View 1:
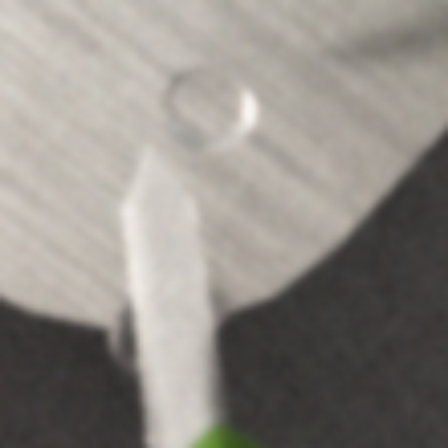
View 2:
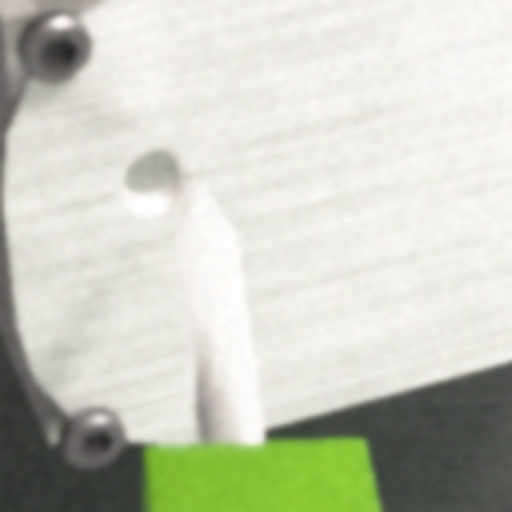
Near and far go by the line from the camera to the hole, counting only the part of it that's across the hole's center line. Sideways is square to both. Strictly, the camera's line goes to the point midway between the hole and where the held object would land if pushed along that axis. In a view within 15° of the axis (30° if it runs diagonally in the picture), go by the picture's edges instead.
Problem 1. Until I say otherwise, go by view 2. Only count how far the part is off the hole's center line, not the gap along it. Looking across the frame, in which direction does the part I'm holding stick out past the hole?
To the right.

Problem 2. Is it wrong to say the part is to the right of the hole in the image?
No

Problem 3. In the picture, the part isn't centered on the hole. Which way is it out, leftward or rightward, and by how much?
Rightward, 3 mm

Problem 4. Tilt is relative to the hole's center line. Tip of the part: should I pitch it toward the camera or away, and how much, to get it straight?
Toward, 8°

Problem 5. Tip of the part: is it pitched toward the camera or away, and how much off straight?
Away, 8°

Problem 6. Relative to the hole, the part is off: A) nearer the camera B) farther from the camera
A

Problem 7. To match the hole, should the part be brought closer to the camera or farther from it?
Farther

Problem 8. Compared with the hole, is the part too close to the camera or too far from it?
Too close

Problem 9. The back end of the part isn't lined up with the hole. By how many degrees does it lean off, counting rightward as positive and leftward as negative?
-14°
